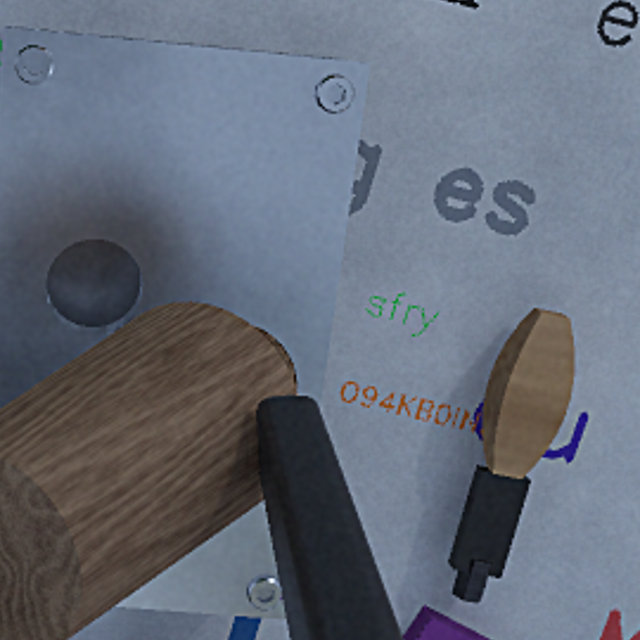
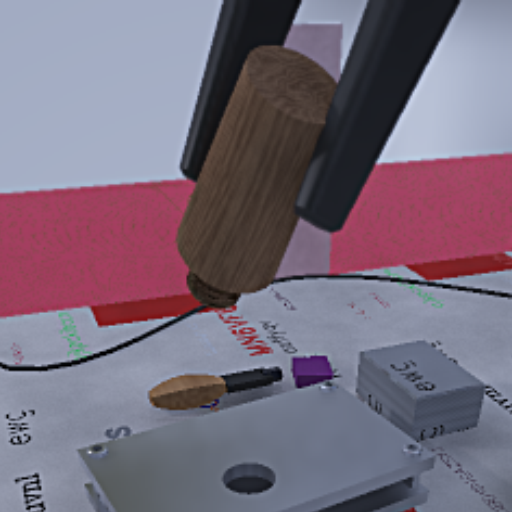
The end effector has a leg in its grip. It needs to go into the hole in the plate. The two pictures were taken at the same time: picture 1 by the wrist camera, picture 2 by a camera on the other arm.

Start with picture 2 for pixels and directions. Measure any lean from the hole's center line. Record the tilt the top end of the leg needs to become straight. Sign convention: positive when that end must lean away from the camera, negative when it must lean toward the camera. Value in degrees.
27°

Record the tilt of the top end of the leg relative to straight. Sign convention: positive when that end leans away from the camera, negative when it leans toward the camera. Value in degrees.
-27°

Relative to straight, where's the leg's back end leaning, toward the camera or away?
It's leaning toward the camera.

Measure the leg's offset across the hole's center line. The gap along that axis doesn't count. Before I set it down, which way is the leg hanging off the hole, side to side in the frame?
Left

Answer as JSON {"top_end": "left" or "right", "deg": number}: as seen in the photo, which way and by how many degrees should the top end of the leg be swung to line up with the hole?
{"top_end": "left", "deg": 19}

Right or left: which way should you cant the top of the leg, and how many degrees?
Left, 19 degrees

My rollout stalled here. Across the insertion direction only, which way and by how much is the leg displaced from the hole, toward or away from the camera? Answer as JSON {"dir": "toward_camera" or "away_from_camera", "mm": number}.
{"dir": "away_from_camera", "mm": 16}

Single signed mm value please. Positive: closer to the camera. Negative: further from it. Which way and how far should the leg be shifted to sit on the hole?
16
